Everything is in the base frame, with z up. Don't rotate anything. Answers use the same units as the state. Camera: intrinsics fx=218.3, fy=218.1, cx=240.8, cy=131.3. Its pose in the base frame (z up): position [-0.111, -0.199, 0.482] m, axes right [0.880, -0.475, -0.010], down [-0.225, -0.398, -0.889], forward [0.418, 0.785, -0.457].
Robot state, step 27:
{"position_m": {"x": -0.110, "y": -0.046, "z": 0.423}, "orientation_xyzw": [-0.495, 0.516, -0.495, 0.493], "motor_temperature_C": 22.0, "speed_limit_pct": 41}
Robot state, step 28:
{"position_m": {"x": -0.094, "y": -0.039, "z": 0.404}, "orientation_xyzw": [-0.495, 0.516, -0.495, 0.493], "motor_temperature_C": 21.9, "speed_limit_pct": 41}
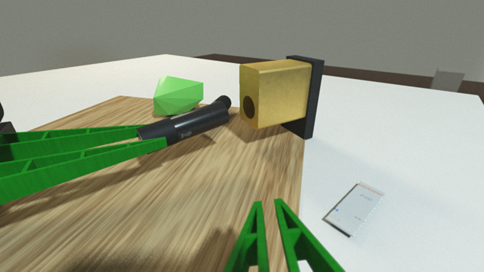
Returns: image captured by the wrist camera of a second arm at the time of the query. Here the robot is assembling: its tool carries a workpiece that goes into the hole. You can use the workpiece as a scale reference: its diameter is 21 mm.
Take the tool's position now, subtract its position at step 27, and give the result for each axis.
{"x": 0.016, "y": 0.007, "z": -0.019}
